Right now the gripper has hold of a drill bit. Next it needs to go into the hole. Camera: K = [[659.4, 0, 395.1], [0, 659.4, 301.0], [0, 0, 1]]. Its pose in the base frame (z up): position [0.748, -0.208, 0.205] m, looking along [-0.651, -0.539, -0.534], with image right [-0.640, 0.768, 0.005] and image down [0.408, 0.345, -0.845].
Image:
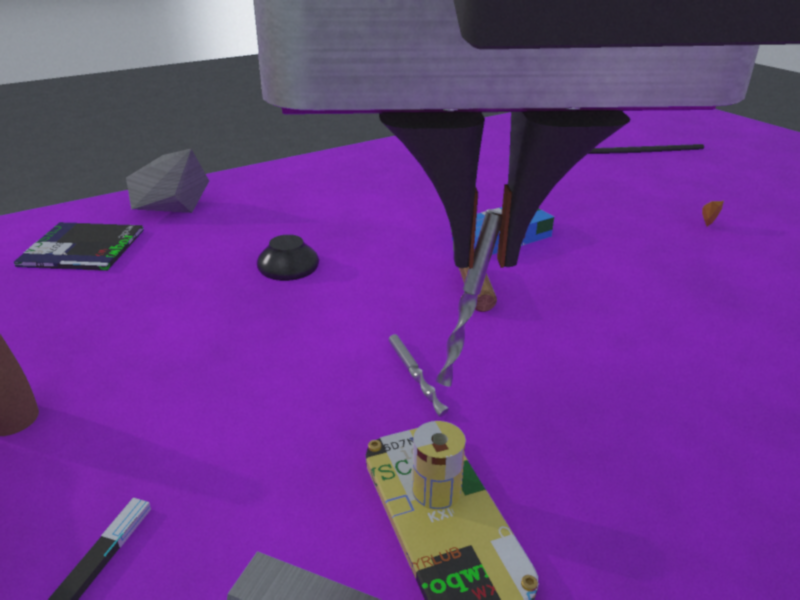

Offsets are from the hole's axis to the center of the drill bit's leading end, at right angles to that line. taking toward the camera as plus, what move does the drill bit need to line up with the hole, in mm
+1 mm

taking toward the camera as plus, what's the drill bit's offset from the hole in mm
-1 mm

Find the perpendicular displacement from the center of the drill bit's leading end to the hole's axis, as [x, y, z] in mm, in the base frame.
[1.0, 0.4, 0.0]

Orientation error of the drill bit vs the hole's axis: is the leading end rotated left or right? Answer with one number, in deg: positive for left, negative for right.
13

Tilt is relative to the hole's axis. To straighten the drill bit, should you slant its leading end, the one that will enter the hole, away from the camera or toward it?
away

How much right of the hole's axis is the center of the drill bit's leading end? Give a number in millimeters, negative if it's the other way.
0

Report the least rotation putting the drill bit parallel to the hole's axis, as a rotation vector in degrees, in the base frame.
[2, 19, 0]

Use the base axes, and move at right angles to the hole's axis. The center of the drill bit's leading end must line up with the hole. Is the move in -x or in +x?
+x
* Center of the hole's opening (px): (439, 438)
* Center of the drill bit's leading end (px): (443, 383)
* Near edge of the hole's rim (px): (439, 444)
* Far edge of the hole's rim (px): (439, 432)
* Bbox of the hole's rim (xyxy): [430, 432, 447, 444]
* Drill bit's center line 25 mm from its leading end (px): (462, 321)
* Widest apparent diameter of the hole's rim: 17 px
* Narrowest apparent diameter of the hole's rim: 12 px
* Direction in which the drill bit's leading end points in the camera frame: [-0.25, 0.92, 0.31]
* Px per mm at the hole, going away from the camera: 1.8

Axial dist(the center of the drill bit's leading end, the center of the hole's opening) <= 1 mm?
No
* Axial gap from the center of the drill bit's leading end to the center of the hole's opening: 27 mm
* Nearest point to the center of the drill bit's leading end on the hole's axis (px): (442, 385)
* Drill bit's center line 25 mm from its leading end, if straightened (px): (446, 326)
